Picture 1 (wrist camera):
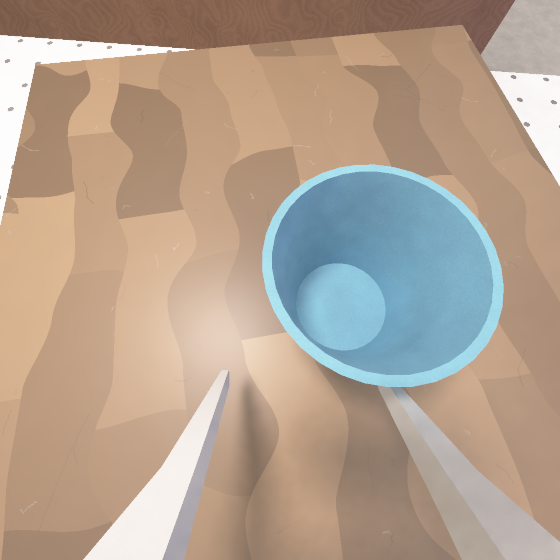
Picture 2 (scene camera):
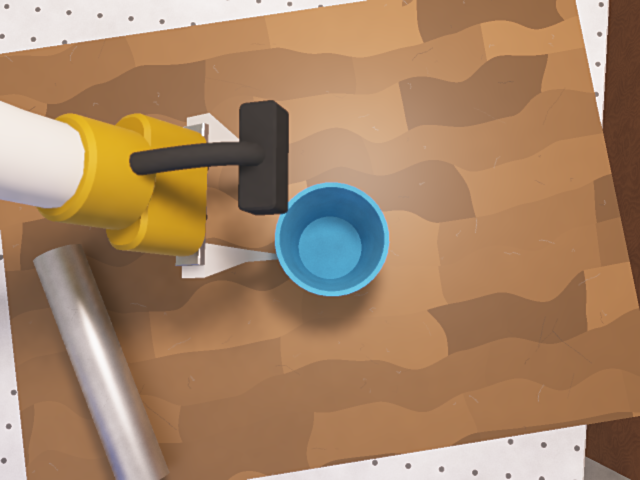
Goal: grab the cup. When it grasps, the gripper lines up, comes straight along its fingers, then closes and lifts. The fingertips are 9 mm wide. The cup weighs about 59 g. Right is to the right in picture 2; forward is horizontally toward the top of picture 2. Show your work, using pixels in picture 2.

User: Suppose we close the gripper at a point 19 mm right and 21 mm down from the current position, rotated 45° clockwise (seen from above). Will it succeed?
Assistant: Open fingertips: (276, 245) and (333, 188)
Their height above the table: 7 mm
Way in: clear.
The fingers overlap it by 4 mm from their tips.
They only catch its edge, so the first finger pushes it aside.
Answer: No.
